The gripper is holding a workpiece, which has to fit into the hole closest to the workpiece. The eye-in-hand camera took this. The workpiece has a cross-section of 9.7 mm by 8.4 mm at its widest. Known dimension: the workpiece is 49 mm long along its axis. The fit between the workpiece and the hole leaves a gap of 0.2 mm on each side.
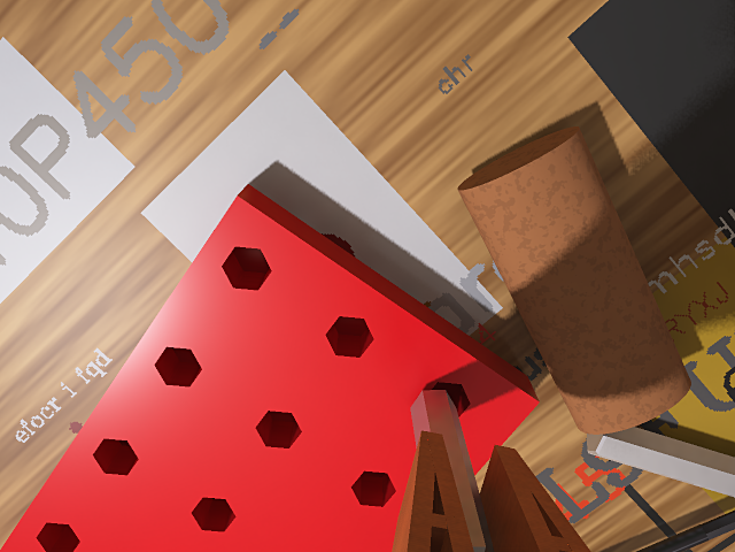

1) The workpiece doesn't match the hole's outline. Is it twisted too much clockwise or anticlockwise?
anticlockwise
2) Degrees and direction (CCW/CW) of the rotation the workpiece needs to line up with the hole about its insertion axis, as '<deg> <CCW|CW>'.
5 CW
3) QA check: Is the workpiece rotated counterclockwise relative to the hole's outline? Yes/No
Yes
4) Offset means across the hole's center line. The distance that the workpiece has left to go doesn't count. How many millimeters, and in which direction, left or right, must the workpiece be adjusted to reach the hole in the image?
3 mm, right
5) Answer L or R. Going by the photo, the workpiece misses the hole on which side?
L
